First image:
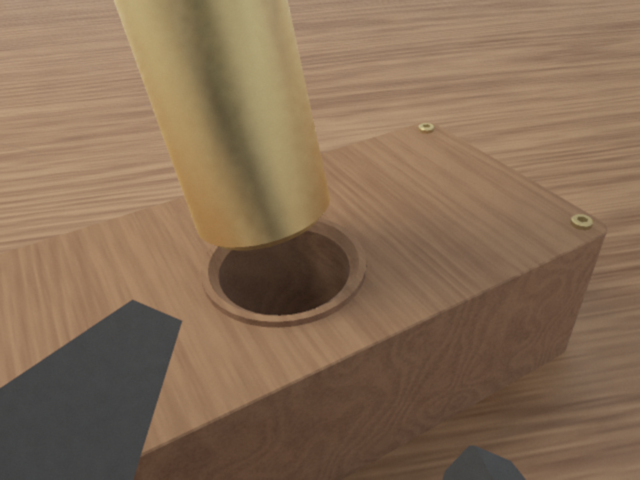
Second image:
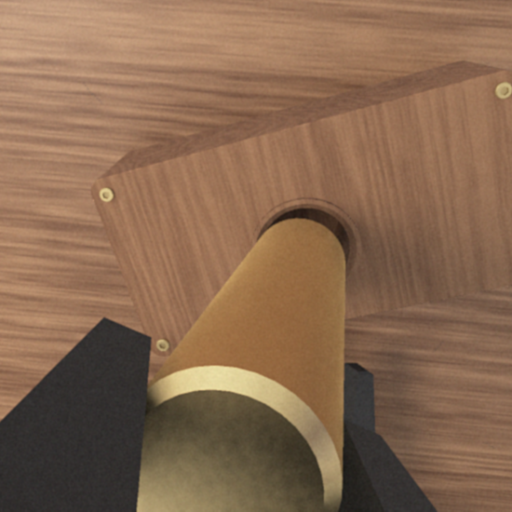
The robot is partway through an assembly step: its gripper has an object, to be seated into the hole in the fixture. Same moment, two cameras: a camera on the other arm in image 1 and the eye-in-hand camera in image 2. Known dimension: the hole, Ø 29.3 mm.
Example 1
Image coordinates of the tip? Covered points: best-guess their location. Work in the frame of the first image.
[265, 219]

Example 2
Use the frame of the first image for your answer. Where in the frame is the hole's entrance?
[283, 261]

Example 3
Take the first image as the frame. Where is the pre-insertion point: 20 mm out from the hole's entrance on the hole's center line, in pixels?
[275, 184]

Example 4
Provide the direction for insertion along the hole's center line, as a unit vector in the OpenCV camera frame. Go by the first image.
[0.04, 0.79, 0.61]

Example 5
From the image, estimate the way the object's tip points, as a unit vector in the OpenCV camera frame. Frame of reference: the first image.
[0.20, 0.85, 0.49]

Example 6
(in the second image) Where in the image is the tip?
[299, 262]

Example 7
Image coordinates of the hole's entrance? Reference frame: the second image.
[305, 251]

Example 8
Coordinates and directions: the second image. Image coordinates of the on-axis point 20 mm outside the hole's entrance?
[308, 277]

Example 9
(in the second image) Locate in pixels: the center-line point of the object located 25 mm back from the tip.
[291, 284]

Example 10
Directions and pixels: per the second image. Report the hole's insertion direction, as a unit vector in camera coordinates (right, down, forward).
[0.08, -0.36, 0.93]

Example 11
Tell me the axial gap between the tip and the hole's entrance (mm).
11

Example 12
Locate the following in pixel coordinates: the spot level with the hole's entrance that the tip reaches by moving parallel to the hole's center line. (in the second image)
[297, 248]

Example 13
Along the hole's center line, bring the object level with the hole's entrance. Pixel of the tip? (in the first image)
[270, 260]

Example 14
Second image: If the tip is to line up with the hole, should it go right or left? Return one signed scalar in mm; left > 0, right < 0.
-2

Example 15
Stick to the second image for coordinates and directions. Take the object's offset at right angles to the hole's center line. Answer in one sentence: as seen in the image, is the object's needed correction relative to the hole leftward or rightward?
Its needed correction is rightward.

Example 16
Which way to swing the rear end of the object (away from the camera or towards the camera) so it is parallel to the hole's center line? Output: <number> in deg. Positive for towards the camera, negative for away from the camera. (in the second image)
-11

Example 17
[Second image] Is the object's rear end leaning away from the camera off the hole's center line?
no

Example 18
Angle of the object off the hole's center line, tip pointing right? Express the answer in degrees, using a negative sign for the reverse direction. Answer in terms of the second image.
6

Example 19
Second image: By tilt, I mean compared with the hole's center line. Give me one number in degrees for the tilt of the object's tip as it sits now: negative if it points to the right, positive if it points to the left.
-6°

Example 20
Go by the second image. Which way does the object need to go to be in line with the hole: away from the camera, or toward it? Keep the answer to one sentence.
It needs to go away from the camera.

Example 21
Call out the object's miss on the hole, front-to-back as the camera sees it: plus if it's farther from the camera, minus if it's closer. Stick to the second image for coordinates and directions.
-2 mm
